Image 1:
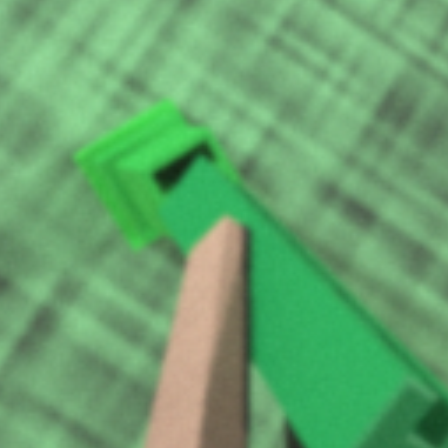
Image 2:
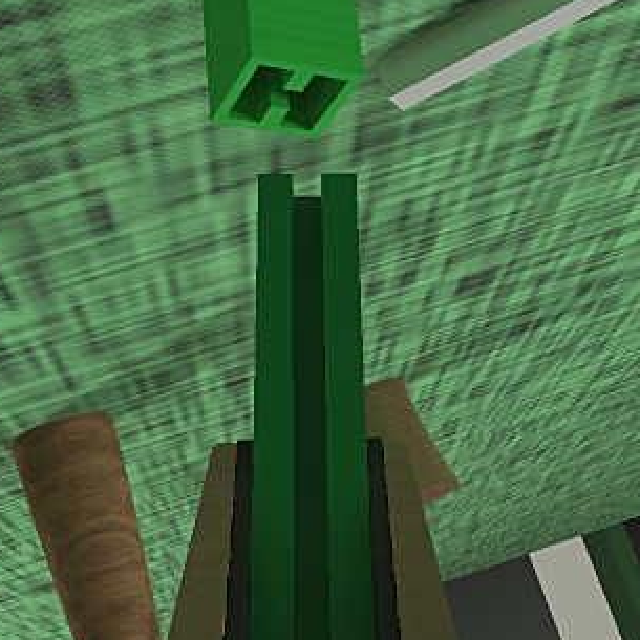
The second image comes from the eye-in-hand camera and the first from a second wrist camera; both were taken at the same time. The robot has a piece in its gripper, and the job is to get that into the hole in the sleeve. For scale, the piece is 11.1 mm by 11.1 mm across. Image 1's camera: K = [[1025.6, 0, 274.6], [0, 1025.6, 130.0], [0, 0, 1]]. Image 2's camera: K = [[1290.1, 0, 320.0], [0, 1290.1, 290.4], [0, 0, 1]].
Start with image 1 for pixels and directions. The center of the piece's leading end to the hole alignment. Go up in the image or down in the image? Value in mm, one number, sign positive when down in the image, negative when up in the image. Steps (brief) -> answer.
Tip at (205, 201), hole at (195, 184)
Gap along the axis ≈ 16.4 mm
Pushed straight in, it lands at (180, 194)
Its miss has a component of 10.0 px down in the image
Scale that way ≈ 5.72 px/mm
Offset = 10.0 / 5.72 = 1.7 mm
=> -1.7

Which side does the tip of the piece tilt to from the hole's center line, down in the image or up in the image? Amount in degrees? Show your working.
Tip at (205, 201)
50 mm back along its center line: (301, 320)
If it were straight, that would be at (322, 234)
The difference has a component of 86.7 px down in the image
At about 8.8 px/mm, that's 86.7 / 8.8 = 9.9 mm
Its rear end leans asin(9.9 / 50) = 11° that way, so its tip points up in the image
=> 11° up

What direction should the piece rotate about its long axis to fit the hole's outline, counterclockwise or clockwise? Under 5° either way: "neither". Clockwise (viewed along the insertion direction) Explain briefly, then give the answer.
Across its tip, its midline runs from (185, 227) to (224, 176)
Matched to the hole, that would run from (177, 218) to (232, 185)
So it's rolled about 23° counterclockwise
=> clockwise

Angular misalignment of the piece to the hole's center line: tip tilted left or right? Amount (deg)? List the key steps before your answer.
Tip at (205, 201)
50 mm back along its center line: (301, 320)
If it were straight, that would be at (322, 234)
The difference has a component of 17.9 px left
At about 8.22 px/mm, that's 17.9 / 8.22 = 2.2 mm
Its rear end leans asin(2.2 / 50) = 3° that way, so its tip points right
=> 3° right

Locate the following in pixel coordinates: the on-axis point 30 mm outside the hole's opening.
(247, 196)

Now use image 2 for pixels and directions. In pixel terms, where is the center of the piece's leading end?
(307, 202)

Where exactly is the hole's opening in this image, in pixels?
(286, 99)

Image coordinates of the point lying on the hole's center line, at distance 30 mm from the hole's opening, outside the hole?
(307, 319)

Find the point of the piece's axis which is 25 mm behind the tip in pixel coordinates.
(309, 385)

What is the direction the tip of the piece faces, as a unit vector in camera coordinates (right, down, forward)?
[-0.01, -0.81, 0.58]

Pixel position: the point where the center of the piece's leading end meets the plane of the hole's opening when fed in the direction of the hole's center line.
(295, 84)

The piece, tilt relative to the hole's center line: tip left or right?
right

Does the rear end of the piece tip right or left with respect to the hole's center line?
left

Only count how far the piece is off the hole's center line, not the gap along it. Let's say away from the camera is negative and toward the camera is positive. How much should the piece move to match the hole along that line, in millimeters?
-2.9 mm

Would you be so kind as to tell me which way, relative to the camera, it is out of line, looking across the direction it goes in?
Toward the camera
